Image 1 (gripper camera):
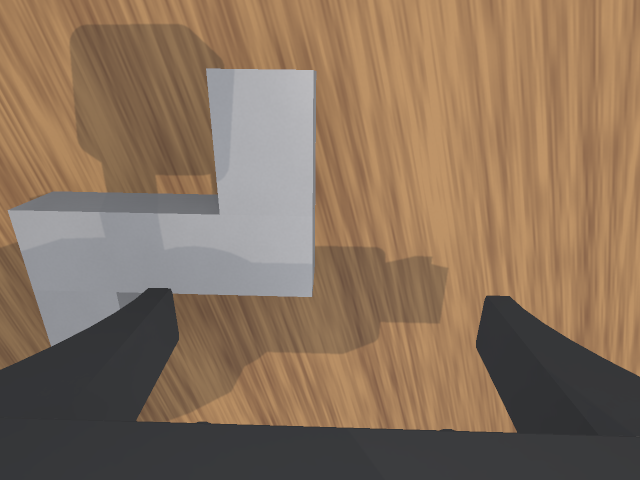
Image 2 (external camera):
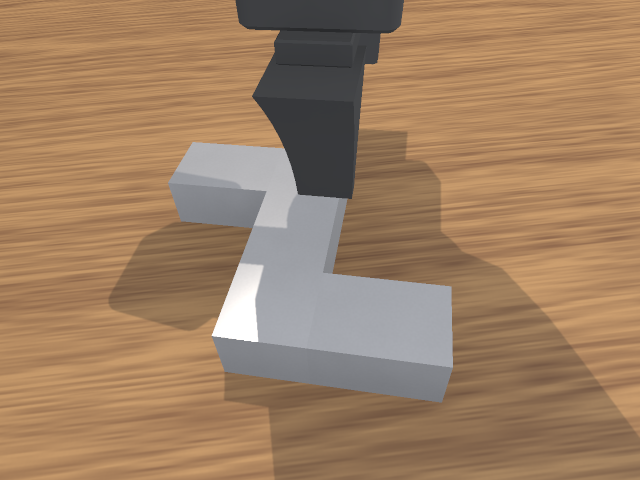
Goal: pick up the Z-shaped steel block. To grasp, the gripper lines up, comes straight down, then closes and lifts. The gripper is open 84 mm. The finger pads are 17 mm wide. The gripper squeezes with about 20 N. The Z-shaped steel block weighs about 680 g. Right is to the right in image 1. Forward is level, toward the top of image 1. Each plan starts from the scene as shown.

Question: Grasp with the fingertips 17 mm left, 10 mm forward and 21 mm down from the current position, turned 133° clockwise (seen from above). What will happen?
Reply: It slips out as the fingers close.

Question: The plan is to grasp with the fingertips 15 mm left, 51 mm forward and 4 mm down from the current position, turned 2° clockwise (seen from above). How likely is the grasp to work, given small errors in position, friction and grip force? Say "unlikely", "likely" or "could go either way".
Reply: unlikely

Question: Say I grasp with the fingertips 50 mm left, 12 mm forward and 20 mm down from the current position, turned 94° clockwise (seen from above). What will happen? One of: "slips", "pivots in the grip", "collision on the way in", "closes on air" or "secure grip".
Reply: secure grip

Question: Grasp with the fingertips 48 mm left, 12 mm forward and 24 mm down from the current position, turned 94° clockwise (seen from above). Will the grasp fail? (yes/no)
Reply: no

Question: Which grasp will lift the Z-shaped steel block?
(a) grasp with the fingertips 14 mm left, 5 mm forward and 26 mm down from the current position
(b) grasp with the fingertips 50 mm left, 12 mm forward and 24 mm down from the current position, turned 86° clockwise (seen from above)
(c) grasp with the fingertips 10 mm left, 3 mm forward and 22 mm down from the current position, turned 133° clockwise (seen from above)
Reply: (b)

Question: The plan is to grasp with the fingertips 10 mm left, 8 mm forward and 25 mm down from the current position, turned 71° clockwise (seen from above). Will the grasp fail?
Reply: Yes

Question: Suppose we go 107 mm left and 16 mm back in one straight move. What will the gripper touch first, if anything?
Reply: Nothing

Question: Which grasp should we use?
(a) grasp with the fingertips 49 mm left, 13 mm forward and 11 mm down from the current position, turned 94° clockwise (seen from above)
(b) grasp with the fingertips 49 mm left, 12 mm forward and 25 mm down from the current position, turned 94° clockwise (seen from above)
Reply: (b)

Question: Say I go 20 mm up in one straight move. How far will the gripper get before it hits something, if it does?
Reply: All the way
